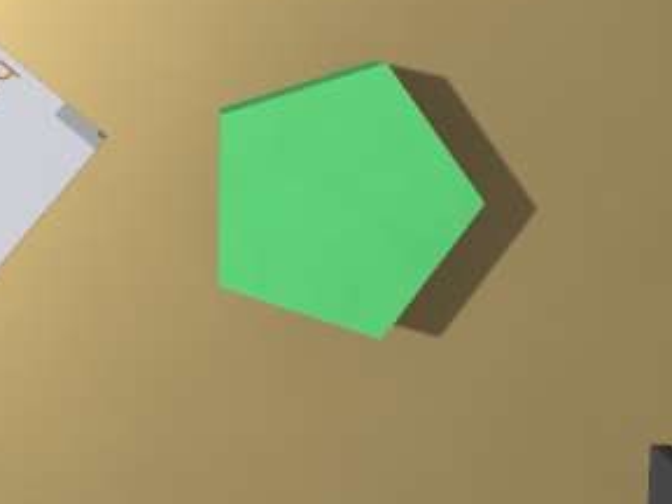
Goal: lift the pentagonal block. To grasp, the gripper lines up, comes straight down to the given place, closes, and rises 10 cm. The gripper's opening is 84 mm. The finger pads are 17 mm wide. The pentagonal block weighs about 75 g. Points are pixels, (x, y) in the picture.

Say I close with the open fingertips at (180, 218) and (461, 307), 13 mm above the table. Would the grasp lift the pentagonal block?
Yes.
